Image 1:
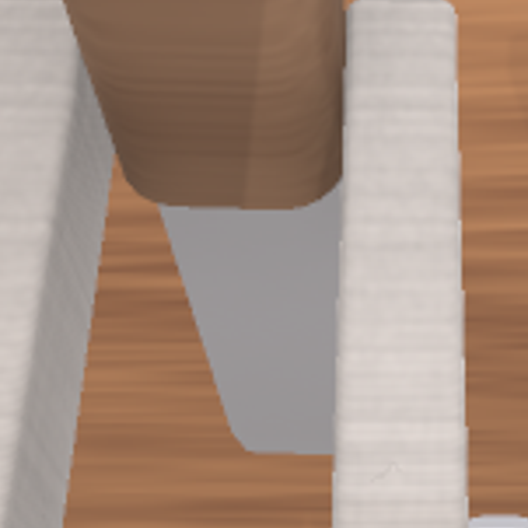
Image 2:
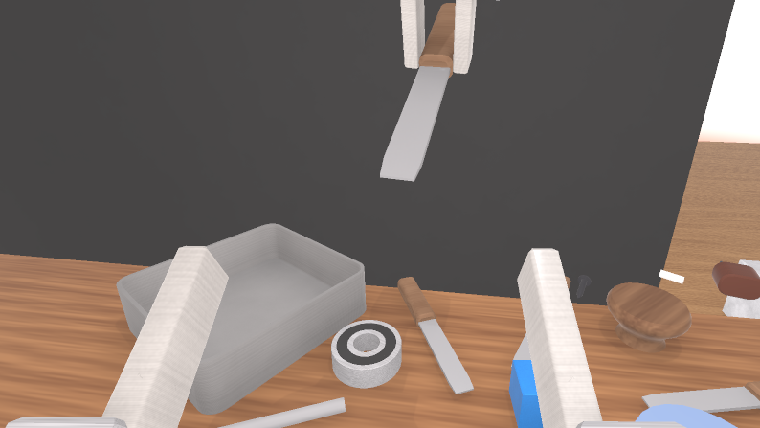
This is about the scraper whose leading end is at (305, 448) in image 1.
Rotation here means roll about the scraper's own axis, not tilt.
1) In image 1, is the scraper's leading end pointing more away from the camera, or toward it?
away
